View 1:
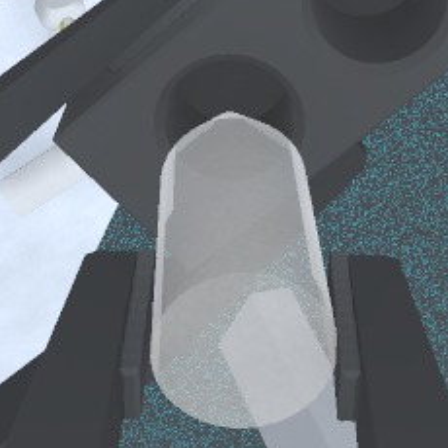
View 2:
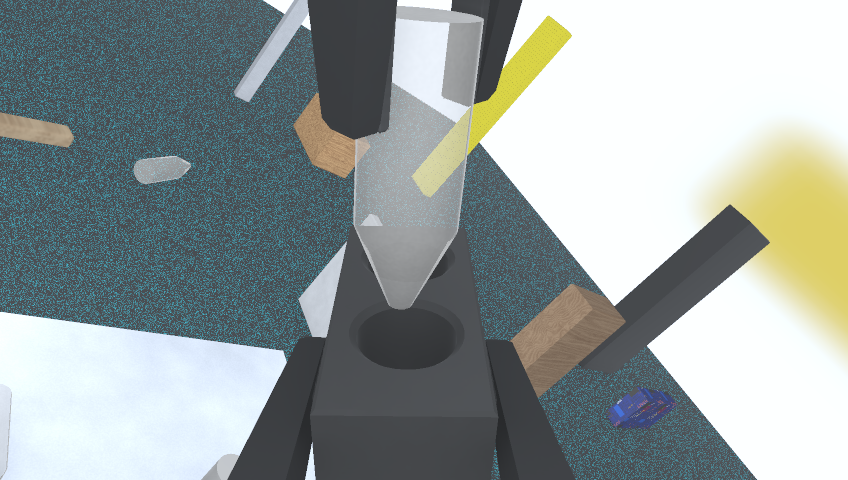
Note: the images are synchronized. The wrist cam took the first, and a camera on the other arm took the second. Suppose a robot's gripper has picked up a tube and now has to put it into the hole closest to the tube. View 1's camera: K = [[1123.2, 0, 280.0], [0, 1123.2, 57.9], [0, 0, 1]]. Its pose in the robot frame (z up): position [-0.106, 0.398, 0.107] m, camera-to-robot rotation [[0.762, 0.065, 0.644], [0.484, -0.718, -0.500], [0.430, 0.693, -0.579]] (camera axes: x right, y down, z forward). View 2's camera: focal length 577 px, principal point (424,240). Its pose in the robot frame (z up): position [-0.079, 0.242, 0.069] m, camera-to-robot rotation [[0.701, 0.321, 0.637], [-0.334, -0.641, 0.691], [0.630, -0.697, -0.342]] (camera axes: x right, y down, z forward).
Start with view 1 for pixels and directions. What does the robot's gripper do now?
Swing the tube's rear end 3° left, pivoting on its tip. Move the tube 2 mm away from the camera. Then slide it straight in.
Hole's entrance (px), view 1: (229,124)
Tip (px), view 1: (229,126)
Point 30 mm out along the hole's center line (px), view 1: (223,228)
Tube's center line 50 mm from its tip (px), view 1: (244,349)
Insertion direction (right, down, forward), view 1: [-0.02, -0.35, 0.94]
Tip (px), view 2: (399,302)
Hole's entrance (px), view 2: (407,330)
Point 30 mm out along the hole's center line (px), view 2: (409,183)
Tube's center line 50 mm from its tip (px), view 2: (421,17)
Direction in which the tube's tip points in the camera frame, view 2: [-0.08, 0.89, 0.46]
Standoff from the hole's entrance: 5 mm
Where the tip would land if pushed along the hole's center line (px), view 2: (399,325)
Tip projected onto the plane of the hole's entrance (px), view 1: (230,111)
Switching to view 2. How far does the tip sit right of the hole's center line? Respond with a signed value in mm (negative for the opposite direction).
-1
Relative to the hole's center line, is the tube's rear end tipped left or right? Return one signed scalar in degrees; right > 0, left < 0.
+3
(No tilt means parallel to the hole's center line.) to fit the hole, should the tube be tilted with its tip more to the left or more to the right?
right
